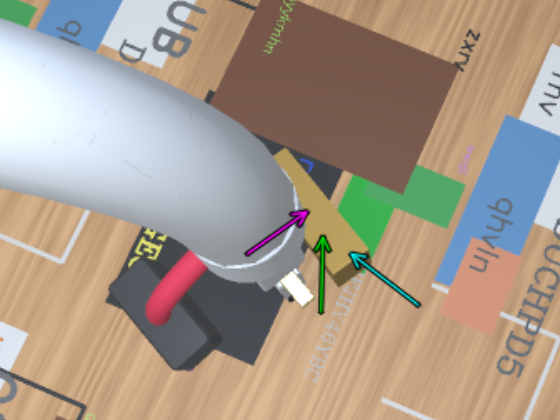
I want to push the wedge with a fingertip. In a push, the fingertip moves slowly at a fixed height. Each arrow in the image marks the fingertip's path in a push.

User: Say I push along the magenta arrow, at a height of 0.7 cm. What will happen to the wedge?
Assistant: It slides, and turns clockwise by about 25° (seen from above).
